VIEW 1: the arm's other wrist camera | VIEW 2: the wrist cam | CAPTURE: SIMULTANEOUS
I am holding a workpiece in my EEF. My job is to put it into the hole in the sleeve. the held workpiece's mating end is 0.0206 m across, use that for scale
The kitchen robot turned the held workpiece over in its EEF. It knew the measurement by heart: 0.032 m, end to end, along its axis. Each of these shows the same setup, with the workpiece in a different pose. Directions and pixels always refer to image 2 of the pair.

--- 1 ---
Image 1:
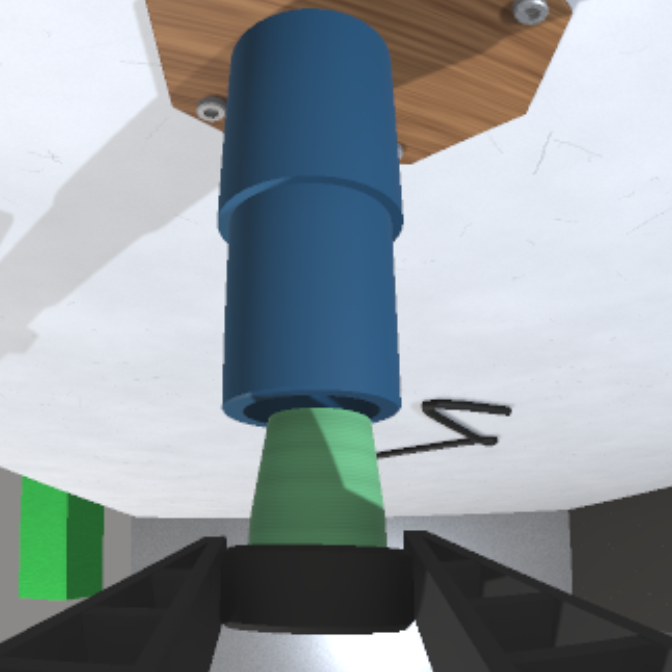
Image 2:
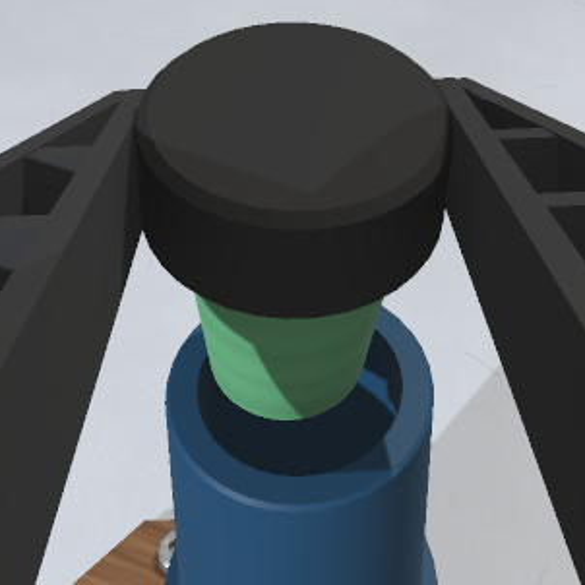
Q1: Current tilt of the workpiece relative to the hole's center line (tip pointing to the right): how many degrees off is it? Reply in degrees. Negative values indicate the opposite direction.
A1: -2
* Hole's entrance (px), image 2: (300, 381)
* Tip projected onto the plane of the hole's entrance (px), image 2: (287, 355)

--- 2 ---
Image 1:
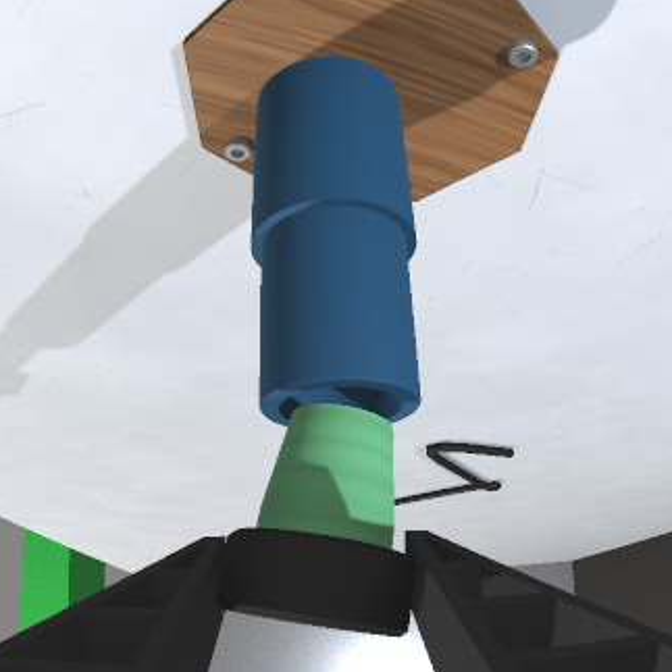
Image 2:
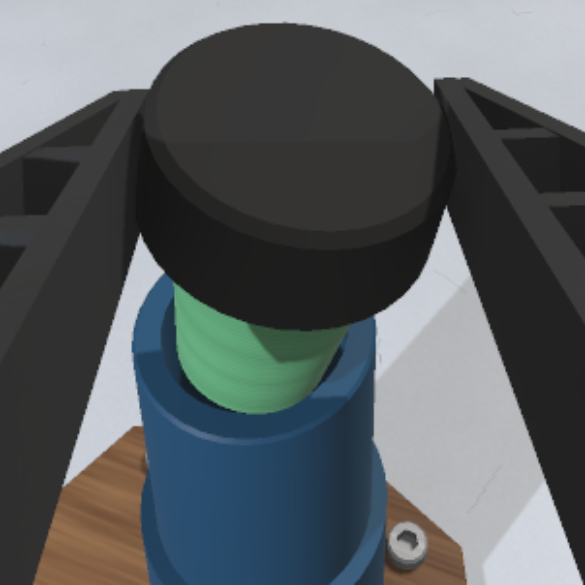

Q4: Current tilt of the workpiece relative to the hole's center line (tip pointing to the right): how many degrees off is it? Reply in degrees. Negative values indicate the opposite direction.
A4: -11
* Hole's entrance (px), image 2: (254, 325)
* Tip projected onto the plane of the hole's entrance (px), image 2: (254, 367)

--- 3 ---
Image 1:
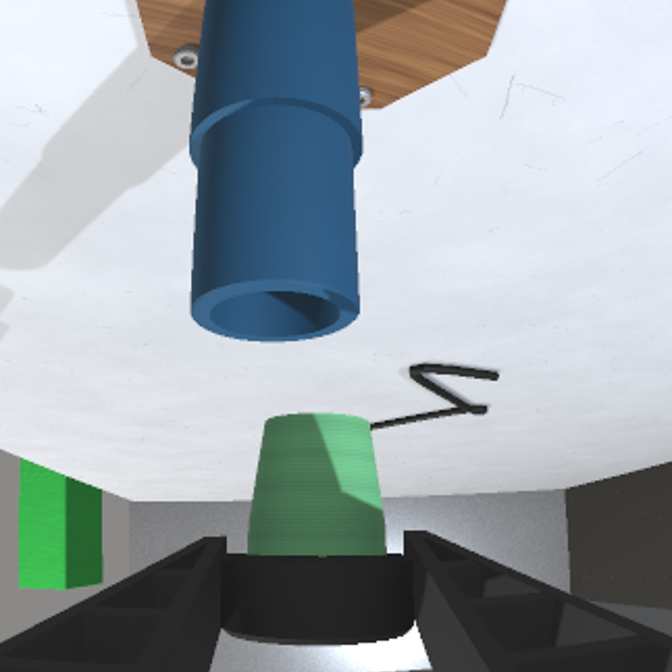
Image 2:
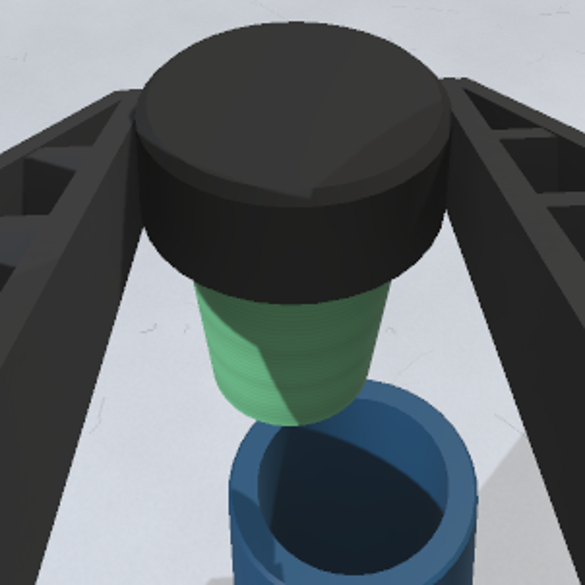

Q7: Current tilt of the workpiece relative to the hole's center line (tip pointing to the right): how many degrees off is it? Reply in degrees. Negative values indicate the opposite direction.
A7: -2
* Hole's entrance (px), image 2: (352, 479)
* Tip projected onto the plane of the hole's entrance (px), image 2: (295, 478)

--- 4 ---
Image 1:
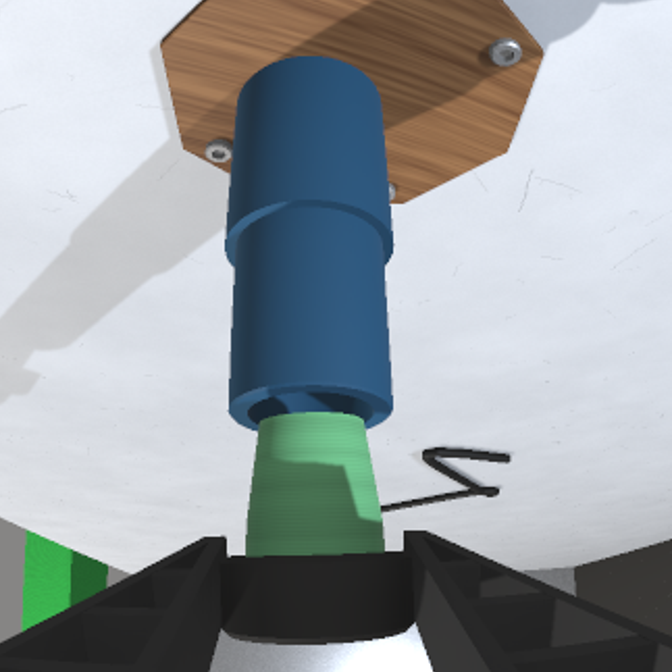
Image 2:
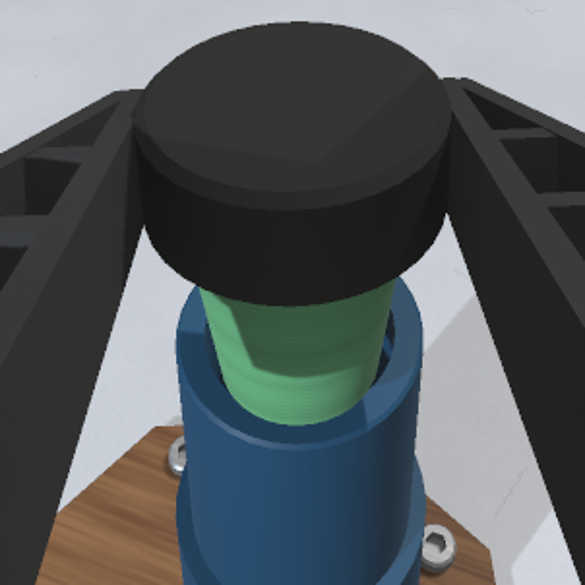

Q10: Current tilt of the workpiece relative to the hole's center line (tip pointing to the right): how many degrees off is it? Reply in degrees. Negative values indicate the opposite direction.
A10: 1
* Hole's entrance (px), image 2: (300, 328)
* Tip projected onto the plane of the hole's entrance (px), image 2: (300, 378)
